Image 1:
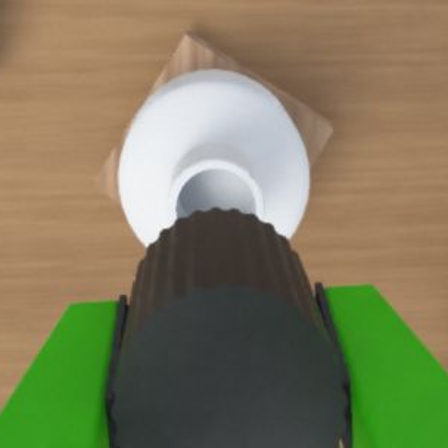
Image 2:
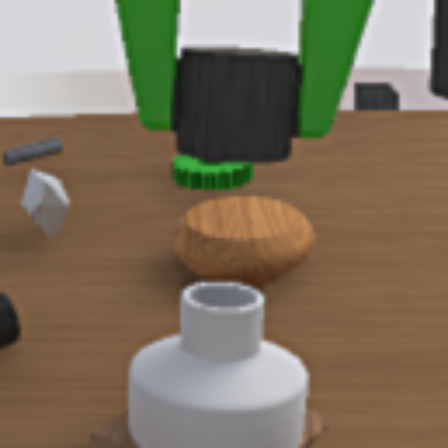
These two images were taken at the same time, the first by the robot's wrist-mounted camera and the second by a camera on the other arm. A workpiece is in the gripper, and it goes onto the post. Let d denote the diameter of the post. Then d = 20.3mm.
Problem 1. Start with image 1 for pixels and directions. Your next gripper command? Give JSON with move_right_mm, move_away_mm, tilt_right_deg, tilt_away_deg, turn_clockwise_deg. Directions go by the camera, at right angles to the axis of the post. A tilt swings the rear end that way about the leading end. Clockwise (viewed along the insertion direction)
{"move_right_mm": 0.1, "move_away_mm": 0.0, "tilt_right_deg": -1, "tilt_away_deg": 0, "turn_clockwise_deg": 0}
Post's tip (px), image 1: [216, 209]
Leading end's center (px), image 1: [220, 299]
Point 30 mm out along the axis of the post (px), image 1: [220, 280]
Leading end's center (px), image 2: [233, 152]
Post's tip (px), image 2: [223, 295]
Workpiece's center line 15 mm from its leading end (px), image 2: [237, 88]
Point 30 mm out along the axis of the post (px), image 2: [230, 176]
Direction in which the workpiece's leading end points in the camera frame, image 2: [-0.08, 0.95, 0.29]
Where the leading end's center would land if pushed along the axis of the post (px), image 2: [223, 295]
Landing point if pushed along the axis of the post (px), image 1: [215, 209]
